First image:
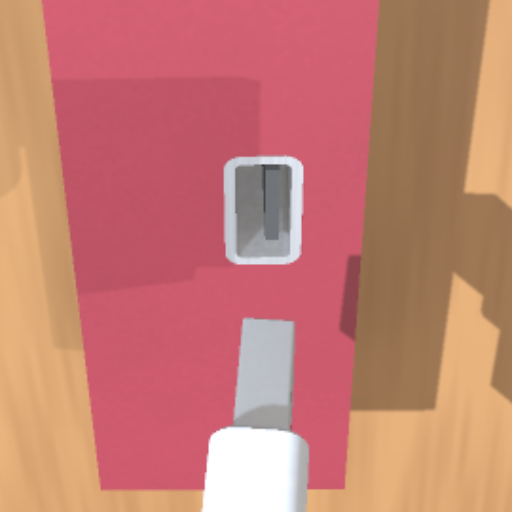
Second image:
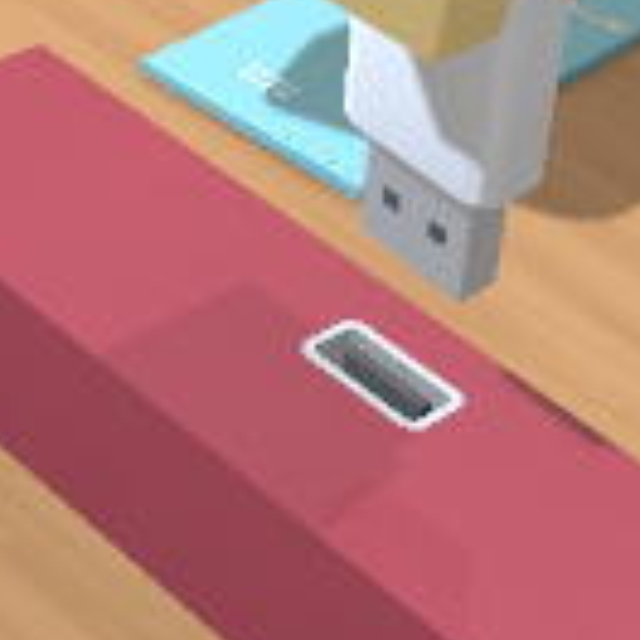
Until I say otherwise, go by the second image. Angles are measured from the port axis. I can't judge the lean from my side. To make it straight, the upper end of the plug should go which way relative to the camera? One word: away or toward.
away
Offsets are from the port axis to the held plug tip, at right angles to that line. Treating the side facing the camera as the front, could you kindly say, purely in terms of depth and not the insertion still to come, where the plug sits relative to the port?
In front of it
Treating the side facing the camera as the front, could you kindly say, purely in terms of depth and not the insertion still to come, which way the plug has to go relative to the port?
Toward the back
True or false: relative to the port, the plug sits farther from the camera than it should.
False
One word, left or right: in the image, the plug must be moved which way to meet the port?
left
